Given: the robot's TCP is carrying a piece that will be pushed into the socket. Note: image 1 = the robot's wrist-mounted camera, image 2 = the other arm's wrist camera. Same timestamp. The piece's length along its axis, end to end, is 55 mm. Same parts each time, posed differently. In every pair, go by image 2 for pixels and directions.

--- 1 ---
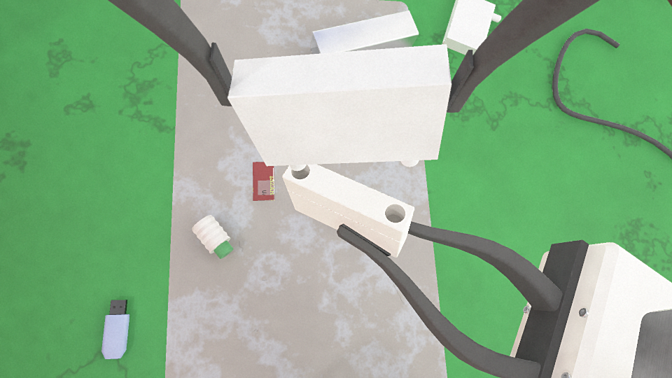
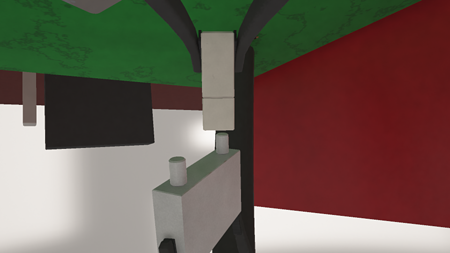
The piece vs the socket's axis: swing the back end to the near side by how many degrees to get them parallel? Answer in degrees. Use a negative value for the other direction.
+3
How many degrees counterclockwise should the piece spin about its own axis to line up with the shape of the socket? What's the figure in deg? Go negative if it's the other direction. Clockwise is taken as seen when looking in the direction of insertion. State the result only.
-26
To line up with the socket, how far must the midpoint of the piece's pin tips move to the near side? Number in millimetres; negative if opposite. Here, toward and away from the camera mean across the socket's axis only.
+0.8
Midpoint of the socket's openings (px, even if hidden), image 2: [218, 120]
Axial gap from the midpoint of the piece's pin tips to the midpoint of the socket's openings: 12.7 mm

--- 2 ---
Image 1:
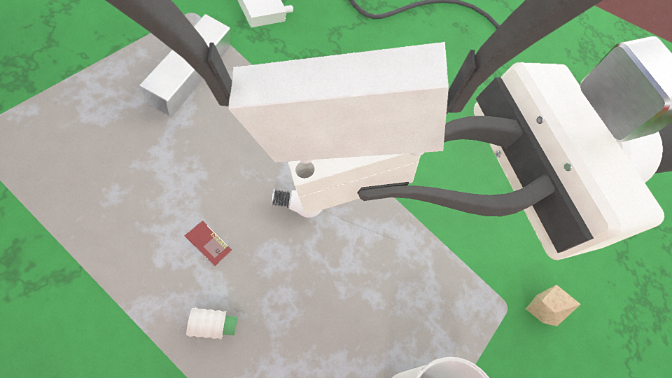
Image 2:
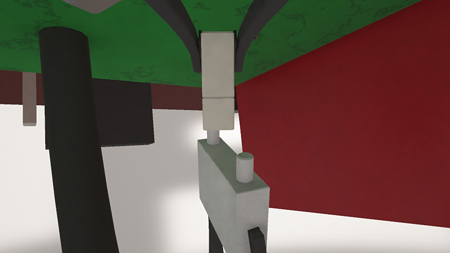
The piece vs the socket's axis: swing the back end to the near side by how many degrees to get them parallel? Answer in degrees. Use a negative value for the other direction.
+9
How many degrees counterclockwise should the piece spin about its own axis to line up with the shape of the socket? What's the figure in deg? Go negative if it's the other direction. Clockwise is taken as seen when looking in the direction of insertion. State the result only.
+18
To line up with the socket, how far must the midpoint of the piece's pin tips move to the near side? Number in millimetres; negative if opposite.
-1.0
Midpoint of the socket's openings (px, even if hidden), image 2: [218, 120]
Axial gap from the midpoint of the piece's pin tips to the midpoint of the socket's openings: 8.8 mm
